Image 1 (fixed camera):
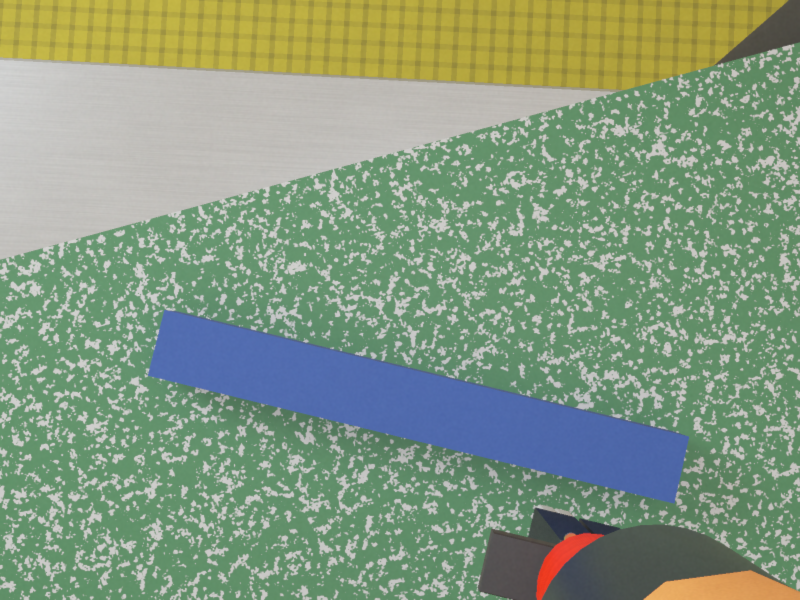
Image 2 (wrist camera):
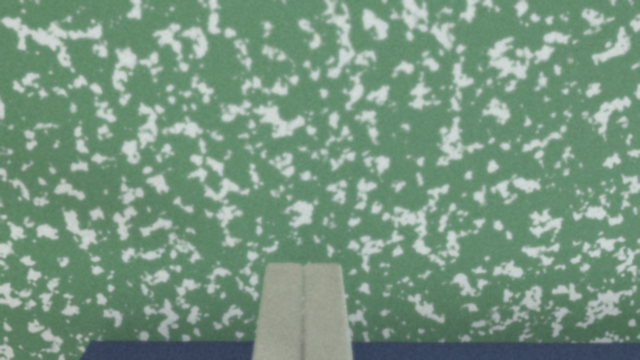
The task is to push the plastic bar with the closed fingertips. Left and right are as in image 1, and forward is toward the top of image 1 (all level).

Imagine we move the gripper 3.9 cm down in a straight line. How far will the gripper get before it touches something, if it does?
About 1.6 cm
